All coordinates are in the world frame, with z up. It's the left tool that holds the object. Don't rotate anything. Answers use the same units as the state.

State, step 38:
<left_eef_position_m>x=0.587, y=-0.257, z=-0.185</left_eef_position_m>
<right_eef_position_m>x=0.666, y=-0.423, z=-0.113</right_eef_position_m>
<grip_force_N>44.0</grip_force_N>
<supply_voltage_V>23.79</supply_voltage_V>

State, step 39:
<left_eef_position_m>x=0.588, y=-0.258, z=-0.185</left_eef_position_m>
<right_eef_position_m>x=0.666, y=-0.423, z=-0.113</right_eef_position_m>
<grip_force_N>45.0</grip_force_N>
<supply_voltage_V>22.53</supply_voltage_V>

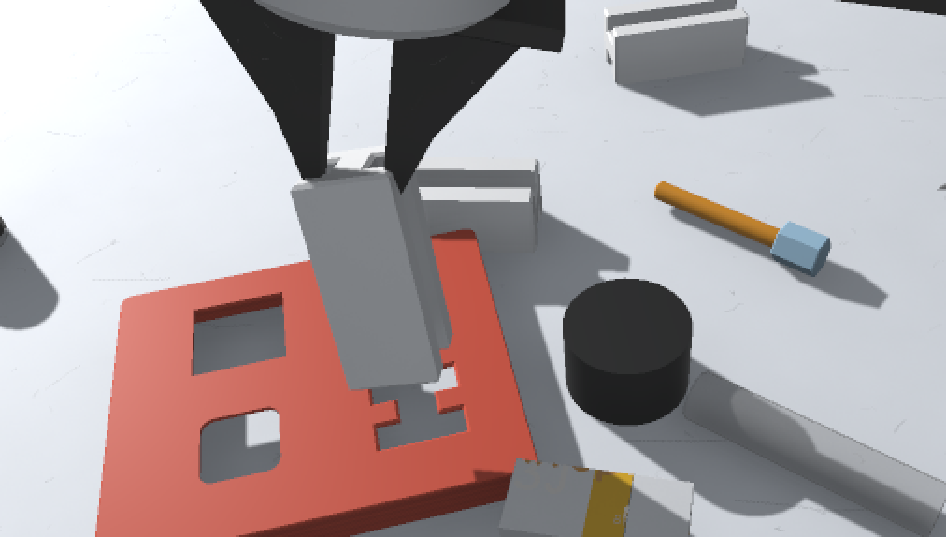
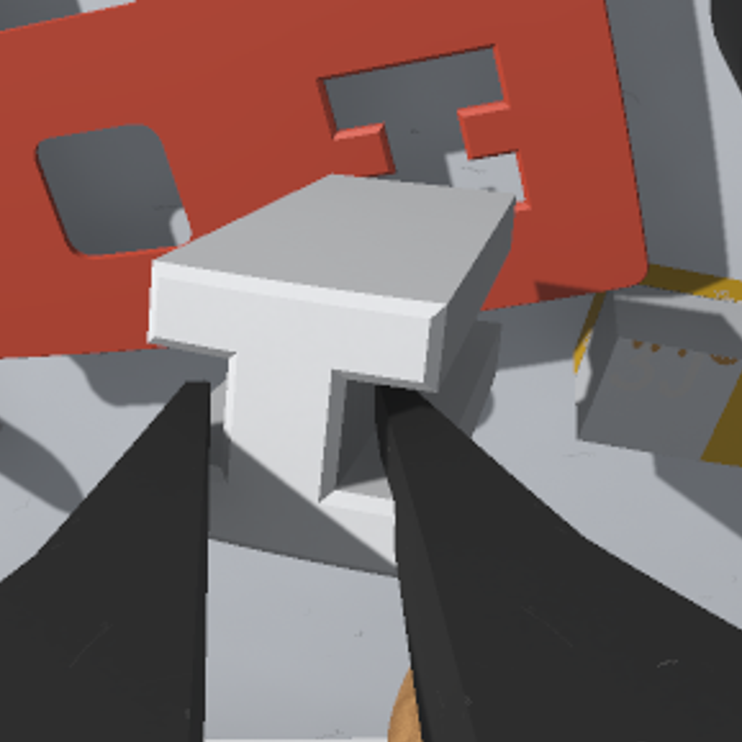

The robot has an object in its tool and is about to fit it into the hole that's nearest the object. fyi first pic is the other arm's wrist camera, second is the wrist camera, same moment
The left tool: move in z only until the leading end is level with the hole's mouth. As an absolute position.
x=0.588, y=-0.258, z=-0.216

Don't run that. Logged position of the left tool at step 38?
x=0.587, y=-0.257, z=-0.185

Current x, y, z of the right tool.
x=0.666, y=-0.423, z=-0.113
